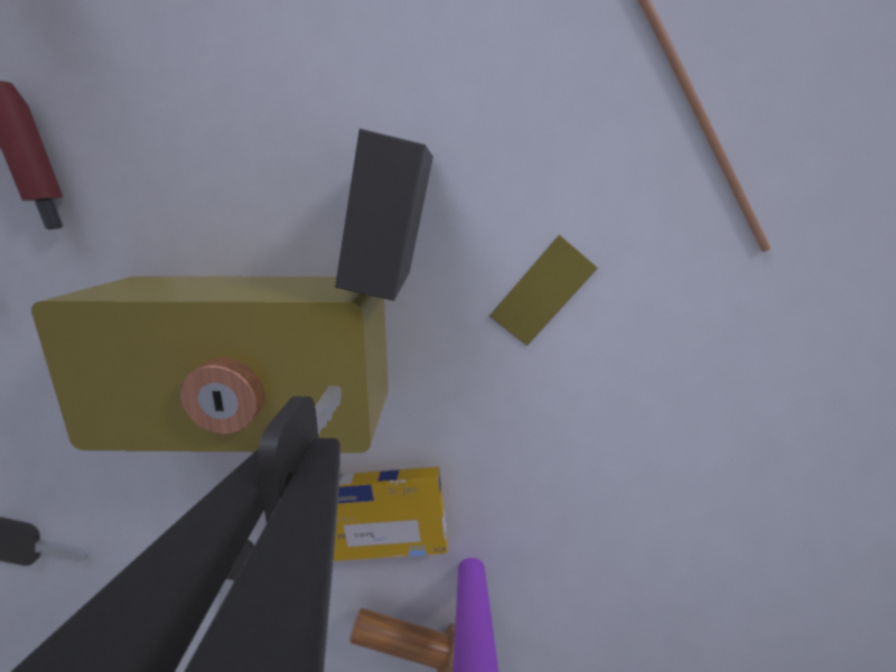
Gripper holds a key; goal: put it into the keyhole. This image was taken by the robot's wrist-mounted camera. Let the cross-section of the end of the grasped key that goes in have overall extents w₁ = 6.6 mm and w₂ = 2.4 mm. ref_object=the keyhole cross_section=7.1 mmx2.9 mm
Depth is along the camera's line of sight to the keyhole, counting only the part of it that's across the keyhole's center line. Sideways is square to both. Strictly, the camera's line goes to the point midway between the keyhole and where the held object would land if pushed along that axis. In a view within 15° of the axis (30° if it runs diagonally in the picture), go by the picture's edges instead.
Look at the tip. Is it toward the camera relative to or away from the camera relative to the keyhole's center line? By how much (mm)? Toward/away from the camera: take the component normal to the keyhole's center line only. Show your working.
Tip at (337, 391), keyhole at (218, 401)
Gap along the axis ≈ 7.3 mm
Pushed straight in, it lands at (343, 381)
Its miss has a component of 91.3 px toward the camera
Scale that way ≈ 2.85 px/mm
Offset = 91.3 / 2.85 = 32.0 mm
So: toward, 32.0 mm

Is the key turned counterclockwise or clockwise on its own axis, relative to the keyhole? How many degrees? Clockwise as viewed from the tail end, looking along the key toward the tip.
0°

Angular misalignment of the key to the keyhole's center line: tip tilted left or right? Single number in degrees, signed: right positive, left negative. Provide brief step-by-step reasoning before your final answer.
Tip at (337, 391)
30 mm back along its center line: (302, 447)
If it were straight, that would be at (304, 447)
The difference has a component of 1.9 px left
At about 4.34 px/mm, that's 1.9 / 4.34 = 0.4 mm
Its tail end leans asin(0.4 / 30) = 1° that way, so its tip points right
So: 1
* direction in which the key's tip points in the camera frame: [0.03, -0.31, 0.95]
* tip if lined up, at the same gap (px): (205, 412)
